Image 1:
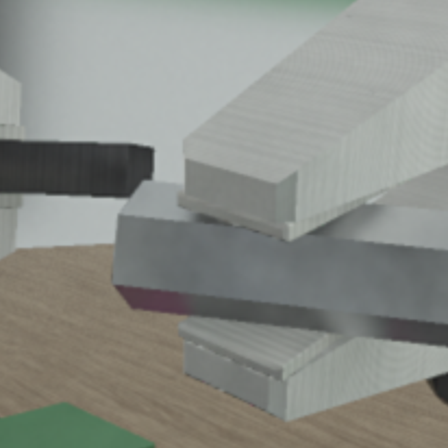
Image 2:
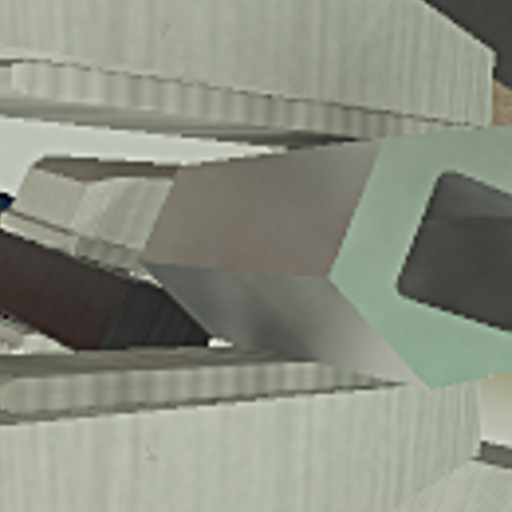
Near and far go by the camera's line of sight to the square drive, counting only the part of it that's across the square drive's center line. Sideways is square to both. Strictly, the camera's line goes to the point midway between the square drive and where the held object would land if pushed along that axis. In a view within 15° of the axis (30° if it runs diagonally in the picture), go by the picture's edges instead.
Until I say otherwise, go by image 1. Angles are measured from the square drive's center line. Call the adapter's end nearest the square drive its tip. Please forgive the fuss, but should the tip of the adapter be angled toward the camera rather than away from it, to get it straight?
No

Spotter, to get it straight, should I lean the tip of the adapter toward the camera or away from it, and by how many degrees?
Away from the camera, 8°

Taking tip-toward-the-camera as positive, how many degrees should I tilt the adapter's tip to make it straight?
-8 degrees

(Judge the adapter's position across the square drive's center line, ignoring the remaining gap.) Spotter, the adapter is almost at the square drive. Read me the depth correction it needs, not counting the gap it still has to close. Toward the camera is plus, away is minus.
-2.4 mm

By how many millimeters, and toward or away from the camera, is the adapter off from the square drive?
2.4 mm toward the camera.

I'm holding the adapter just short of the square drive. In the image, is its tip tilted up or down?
Up

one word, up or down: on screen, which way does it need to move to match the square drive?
up

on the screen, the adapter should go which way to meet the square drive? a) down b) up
b
